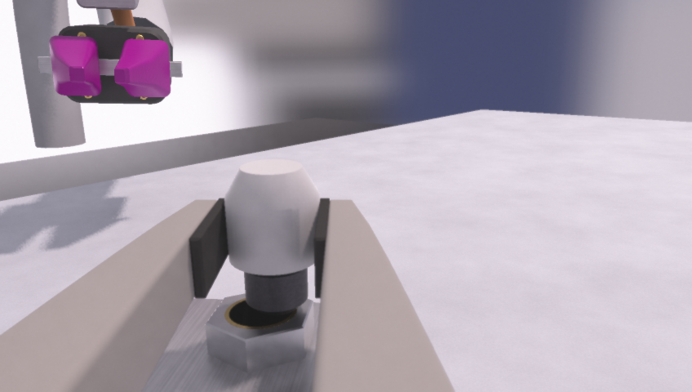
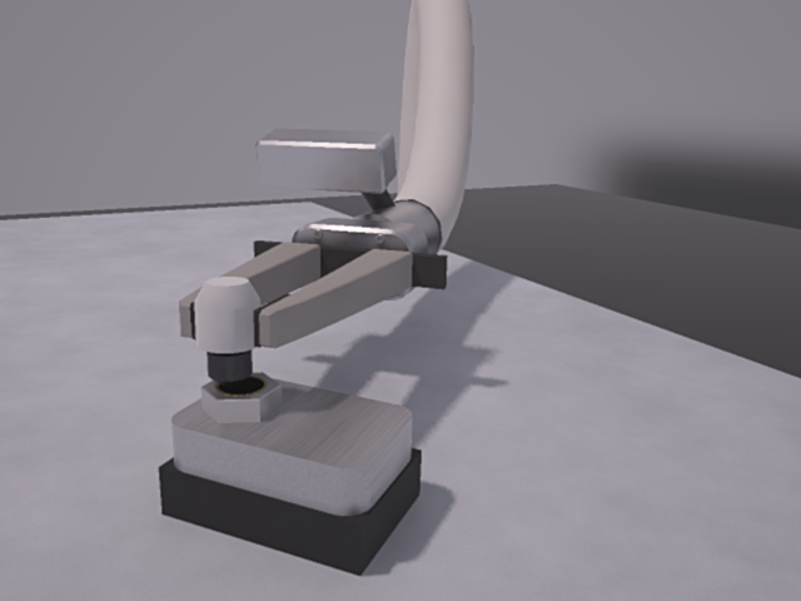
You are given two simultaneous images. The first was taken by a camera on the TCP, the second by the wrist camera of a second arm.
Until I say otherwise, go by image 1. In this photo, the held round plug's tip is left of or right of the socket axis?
Right
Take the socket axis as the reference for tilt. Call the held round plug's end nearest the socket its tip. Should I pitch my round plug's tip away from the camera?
No.
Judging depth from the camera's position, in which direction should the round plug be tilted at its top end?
Away from the camera's position
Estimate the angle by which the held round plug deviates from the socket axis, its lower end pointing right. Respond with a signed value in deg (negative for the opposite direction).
-1
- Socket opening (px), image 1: (261, 310)
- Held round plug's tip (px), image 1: (277, 304)
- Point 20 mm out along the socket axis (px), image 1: (256, 238)
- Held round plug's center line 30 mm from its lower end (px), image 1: (272, 194)
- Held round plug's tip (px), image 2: (230, 379)
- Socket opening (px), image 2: (241, 385)
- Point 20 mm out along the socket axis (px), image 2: (239, 333)
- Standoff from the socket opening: 1.7 mm
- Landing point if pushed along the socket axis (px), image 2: (230, 383)
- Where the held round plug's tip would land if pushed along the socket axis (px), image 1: (277, 310)
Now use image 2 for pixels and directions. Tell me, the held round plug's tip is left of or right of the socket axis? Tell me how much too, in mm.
Left, 3.8 mm
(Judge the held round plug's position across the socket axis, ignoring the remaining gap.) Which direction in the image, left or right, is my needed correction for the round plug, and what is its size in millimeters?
Right, 3.8 mm
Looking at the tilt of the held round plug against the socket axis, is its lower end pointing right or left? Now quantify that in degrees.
0°
